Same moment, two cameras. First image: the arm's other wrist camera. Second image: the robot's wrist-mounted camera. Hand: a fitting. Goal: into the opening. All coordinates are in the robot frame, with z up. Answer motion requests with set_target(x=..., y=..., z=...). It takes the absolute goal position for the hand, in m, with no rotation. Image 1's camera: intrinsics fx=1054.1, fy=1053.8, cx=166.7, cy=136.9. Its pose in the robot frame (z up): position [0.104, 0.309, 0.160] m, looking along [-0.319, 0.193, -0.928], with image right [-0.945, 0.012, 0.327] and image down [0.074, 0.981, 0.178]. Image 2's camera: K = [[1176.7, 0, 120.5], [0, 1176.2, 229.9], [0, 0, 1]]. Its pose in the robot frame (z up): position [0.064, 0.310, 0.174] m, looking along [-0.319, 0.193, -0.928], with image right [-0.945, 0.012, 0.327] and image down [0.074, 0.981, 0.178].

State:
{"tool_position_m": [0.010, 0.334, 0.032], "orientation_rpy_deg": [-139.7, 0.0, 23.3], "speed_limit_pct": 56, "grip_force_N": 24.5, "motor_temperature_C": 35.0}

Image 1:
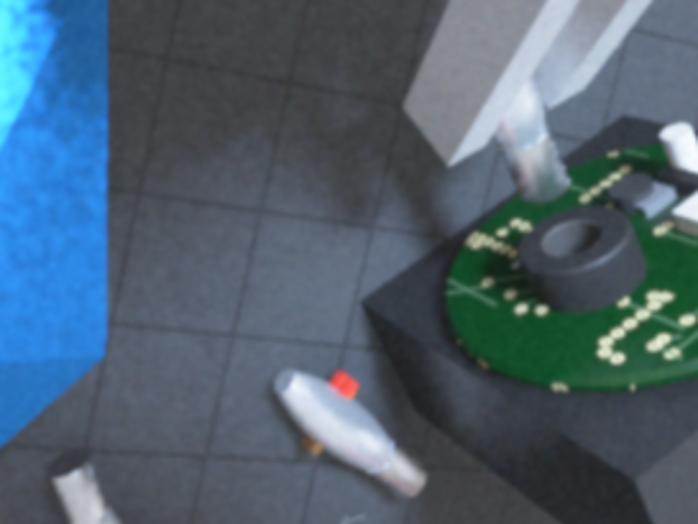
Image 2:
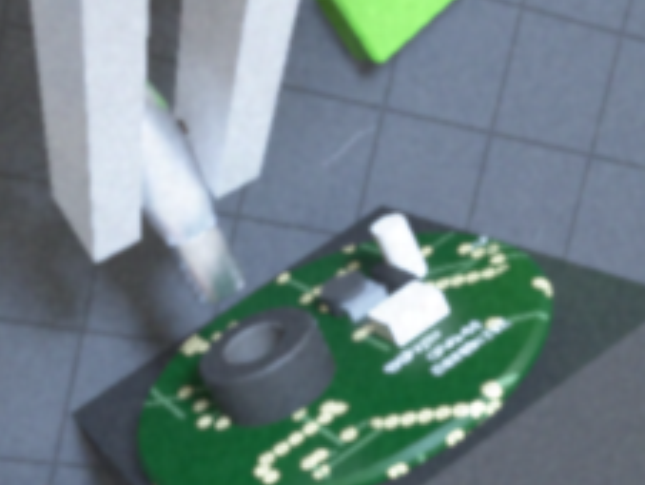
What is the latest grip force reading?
24.5 N
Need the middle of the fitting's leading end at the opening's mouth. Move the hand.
set_target(x=0.006, y=0.341, z=0.034)
